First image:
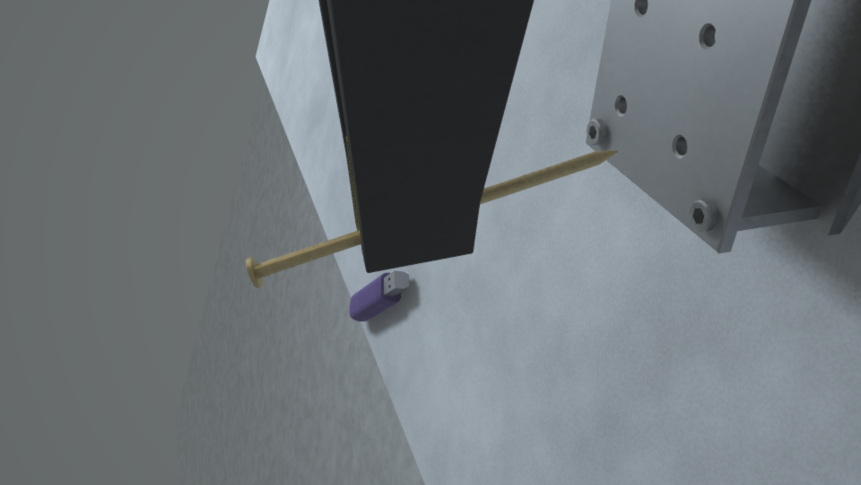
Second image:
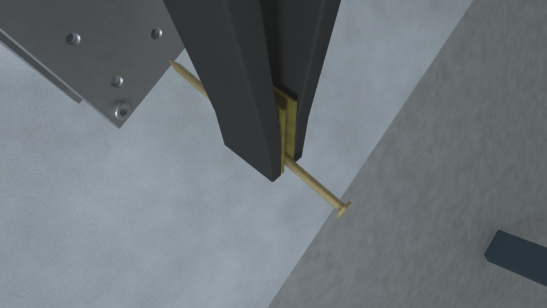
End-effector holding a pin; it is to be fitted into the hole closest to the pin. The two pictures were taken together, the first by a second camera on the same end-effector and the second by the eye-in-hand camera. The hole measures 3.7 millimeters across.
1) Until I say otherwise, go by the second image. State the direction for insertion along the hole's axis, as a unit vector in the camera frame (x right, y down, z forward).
[-0.76, -0.40, 0.51]
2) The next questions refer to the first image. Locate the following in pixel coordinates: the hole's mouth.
(679, 146)
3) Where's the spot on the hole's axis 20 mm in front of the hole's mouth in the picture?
(591, 156)
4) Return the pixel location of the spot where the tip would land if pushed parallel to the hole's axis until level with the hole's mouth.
(660, 146)
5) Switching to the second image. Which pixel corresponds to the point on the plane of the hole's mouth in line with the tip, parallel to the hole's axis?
(150, 51)
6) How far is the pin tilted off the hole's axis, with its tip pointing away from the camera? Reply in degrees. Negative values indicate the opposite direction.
-14.3
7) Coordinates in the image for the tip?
(168, 59)
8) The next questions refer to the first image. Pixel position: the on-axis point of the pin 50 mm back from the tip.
(384, 229)
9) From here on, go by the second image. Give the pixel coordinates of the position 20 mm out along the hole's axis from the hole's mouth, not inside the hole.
(194, 50)
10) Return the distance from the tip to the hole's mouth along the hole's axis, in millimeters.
10.2 mm
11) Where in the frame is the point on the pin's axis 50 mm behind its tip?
(276, 151)
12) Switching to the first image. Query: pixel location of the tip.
(617, 151)
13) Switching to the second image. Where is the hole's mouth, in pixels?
(156, 34)
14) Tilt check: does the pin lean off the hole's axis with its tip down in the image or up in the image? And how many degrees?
Up, 14.4 degrees
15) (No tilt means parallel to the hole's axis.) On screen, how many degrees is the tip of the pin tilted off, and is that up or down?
14.4°, up
